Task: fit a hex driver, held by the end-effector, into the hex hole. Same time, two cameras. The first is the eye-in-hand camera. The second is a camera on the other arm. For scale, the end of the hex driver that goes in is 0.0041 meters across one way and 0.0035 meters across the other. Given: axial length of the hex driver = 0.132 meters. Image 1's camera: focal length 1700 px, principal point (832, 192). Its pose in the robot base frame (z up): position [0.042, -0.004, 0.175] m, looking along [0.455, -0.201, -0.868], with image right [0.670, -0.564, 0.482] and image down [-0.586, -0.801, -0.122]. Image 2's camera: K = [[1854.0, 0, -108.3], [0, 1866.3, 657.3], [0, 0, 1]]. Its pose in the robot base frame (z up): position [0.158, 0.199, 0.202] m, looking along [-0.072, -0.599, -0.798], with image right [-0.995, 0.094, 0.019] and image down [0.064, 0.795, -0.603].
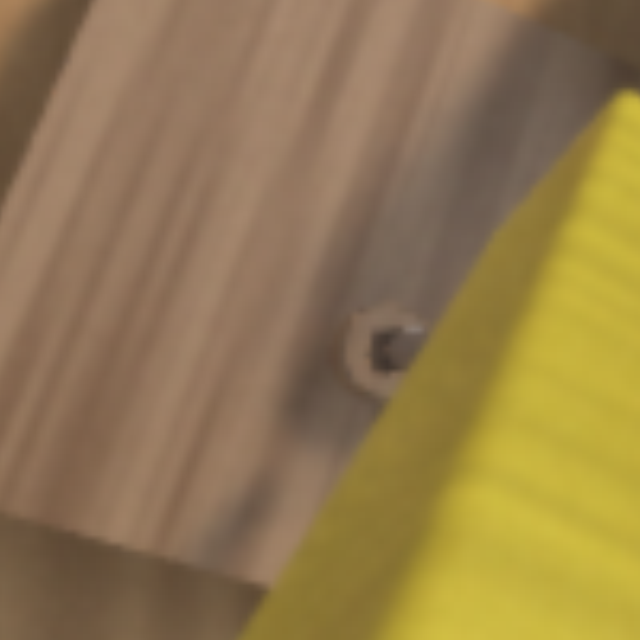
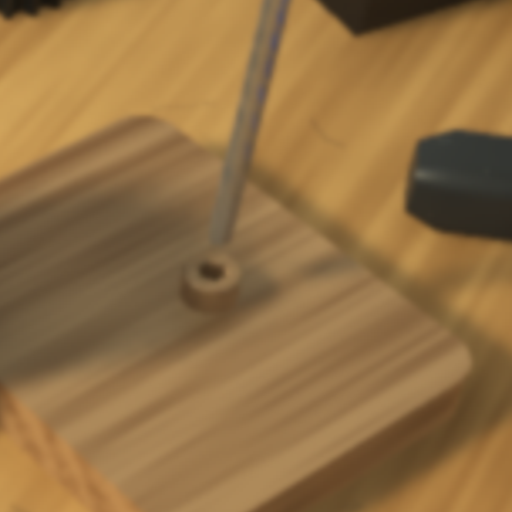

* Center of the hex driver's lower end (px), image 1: (405, 349)
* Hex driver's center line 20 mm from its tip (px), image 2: (245, 132)
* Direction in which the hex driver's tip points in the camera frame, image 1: [-0.47, 0.07, 0.88]
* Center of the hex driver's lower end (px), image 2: (219, 239)

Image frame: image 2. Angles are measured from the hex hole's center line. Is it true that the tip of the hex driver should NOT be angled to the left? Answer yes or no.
yes

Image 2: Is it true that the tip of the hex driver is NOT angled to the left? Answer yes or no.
no
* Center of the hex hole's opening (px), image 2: (212, 270)
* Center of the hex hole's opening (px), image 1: (389, 351)
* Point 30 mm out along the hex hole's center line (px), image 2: (244, 114)
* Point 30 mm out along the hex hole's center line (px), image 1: (478, 337)
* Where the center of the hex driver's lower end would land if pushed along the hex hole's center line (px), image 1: (389, 351)
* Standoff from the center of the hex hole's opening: 6.4 mm

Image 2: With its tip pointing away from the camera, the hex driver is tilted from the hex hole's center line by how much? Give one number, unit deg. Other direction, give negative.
-3

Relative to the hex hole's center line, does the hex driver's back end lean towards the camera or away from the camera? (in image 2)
Away
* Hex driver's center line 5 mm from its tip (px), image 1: (418, 349)

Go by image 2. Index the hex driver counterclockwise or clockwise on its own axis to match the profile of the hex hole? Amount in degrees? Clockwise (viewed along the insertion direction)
Can't tell exactly from this view: somewhere between 23° clockwise and 15° counterclockwise. I'd look again from closer, or from another side.
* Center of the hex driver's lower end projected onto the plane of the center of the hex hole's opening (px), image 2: (212, 270)
